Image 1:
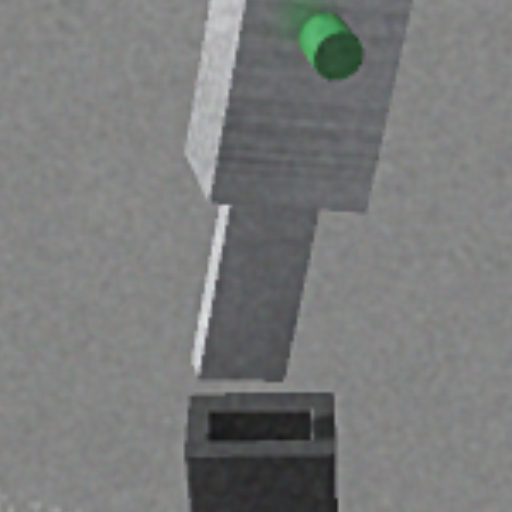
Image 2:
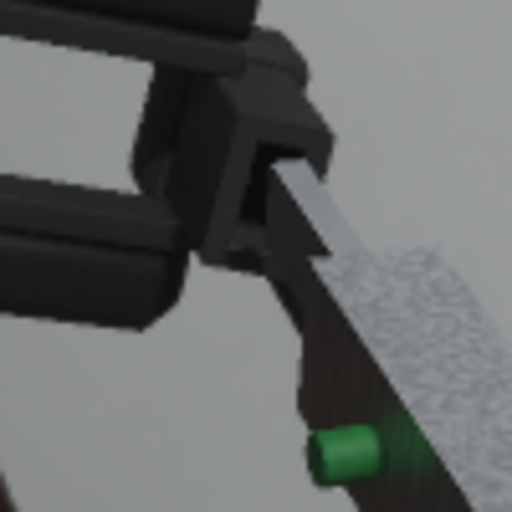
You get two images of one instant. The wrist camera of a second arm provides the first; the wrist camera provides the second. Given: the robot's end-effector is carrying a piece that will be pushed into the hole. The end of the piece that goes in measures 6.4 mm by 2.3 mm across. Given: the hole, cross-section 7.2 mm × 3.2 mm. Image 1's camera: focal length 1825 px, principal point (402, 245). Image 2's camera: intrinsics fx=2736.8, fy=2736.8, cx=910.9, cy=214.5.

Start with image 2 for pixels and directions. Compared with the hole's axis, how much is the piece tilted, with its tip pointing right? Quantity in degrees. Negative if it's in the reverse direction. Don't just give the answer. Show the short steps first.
Tip at (282, 201)
30 mm back along its center line: (460, 467)
If it were straight, that would be at (383, 358)
The difference has a component of 74.9 px right
At about 17.7 px/mm, that's 74.9 / 17.7 = 4.2 mm
Its back end leans asin(4.2 / 30) = 8° that way, so its tip points left
So: -8

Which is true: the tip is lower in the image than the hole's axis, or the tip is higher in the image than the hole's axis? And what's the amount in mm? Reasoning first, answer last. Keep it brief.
Tip at (282, 201), hole at (268, 198)
Gap along the axis ≈ 5.3 mm
Pushed straight in, it lands at (267, 178)
Its miss has a component of 20.6 px up in the image
Scale that way ≈ 14.27 px/mm
Offset = 20.6 / 14.27 = 1.4 mm
So: 1.4 mm higher

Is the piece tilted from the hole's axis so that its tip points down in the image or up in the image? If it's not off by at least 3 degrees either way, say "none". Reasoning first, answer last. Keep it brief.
Tip at (282, 201)
30 mm back along its center line: (460, 467)
If it were straight, that would be at (383, 358)
The difference has a component of 129.8 px down in the image
At about 16.41 px/mm, that's 129.8 / 16.41 = 7.9 mm
Its back end leans asin(7.9 / 30) = 15° that way, so its tip points up in the image
So: Up

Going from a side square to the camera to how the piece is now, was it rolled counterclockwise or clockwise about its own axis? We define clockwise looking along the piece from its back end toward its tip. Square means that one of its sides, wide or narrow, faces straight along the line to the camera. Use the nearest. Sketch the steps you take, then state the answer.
Across its tip, its midline runs from (265, 203) to (299, 199)
Square to the camera, that would run from (267, 210) to (298, 191)
So it's rolled about 31° clockwise
So: Clockwise

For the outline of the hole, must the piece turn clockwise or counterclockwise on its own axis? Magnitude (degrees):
15 degrees clockwise
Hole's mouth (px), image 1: (260, 423)
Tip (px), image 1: (237, 373)
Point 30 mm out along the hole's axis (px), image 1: (240, 76)
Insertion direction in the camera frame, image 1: [-0.01, 0.79, 0.61]
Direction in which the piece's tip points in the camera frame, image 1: [-0.20, 0.89, 0.41]
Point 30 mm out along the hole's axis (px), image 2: (363, 350)
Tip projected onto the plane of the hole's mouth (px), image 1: (241, 427)

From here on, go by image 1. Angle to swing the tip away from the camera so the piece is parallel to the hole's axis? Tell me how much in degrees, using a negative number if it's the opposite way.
12

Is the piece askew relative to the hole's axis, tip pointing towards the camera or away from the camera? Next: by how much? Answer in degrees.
12 degrees towards
